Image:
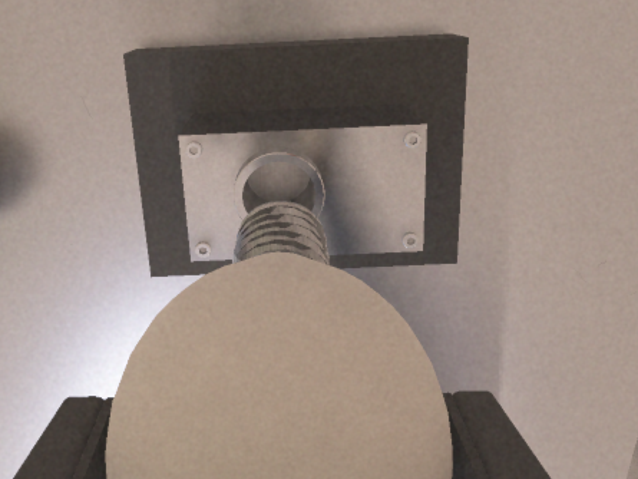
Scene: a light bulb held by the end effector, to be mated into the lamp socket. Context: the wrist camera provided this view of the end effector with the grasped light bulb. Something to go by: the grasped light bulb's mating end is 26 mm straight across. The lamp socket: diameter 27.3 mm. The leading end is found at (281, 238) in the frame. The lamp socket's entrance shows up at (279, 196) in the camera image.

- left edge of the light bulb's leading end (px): (240, 238)
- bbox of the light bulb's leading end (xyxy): [240, 201, 321, 272]
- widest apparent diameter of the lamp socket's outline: 73 px
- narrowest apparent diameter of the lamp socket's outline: 68 px
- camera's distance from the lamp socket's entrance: 18.7 cm
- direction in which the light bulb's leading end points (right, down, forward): [0.02, -0.34, 0.94]
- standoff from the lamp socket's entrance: 42.0 mm
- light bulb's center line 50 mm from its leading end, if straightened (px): (285, 361)
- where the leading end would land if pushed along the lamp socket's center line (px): (279, 184)
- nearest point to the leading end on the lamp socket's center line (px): (280, 252)
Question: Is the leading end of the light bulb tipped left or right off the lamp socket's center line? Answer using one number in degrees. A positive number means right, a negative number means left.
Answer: 1.5
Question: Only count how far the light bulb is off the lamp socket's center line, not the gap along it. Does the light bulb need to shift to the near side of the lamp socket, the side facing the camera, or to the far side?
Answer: far
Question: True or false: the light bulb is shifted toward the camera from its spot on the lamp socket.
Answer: True
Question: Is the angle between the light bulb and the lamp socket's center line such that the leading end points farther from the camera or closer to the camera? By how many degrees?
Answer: closer, 5.3 deg
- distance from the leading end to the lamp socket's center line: 4.7 mm
